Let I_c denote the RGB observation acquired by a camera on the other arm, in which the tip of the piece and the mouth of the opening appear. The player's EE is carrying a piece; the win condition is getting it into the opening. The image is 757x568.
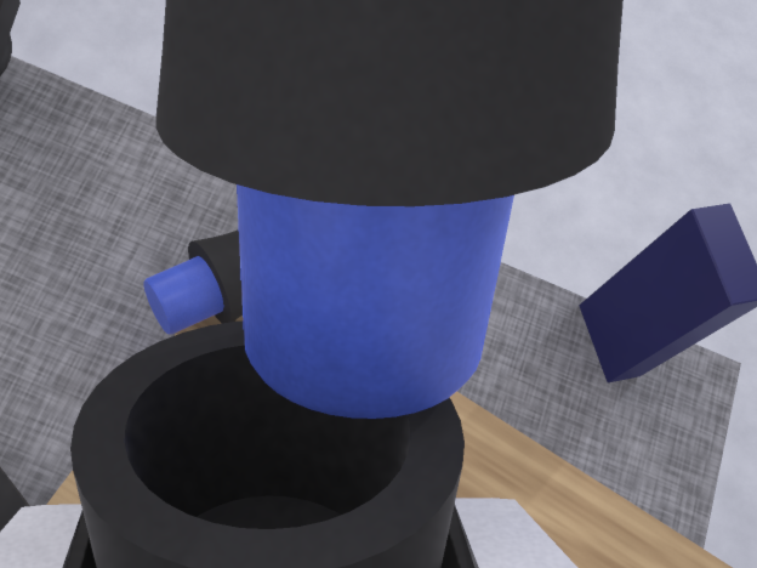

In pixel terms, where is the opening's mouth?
(267, 423)
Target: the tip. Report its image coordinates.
(360, 346)
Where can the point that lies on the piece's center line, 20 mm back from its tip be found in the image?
(373, 178)
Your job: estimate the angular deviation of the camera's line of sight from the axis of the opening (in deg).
50.1
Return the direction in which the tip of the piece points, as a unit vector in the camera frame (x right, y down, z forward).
[0.02, 0.75, 0.67]
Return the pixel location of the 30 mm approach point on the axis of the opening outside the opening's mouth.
(263, 143)
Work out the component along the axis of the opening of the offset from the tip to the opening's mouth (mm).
3
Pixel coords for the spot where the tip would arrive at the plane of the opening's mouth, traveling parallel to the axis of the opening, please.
(359, 367)
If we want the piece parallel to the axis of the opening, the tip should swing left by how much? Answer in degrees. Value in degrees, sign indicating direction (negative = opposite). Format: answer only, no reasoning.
0.4
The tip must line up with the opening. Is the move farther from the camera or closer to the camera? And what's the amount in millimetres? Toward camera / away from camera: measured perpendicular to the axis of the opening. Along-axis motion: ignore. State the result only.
11 mm closer
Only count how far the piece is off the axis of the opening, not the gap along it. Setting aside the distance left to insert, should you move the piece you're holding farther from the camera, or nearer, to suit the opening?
Nearer
